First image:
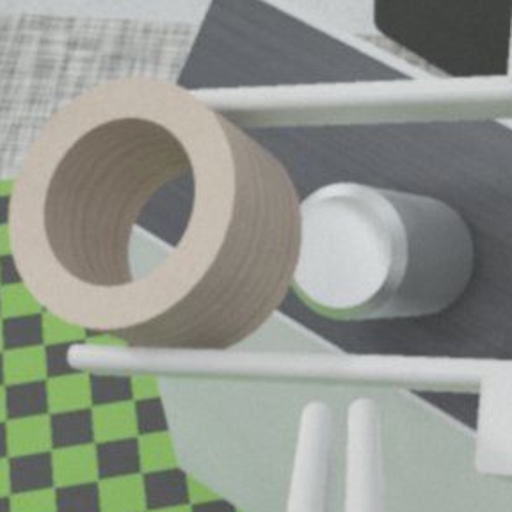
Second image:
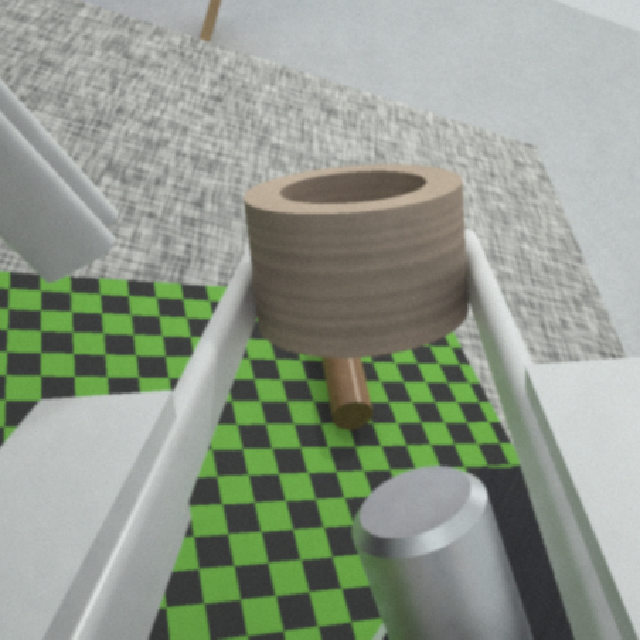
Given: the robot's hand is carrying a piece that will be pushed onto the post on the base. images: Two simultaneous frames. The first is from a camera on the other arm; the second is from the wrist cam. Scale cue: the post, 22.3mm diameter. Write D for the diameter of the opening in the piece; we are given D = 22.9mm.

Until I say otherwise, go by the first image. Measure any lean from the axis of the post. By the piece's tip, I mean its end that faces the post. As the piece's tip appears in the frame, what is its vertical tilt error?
Tip tilted down
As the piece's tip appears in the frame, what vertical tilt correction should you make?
Tip tilted up
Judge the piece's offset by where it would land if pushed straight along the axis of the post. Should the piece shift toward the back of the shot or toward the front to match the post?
Toward the front
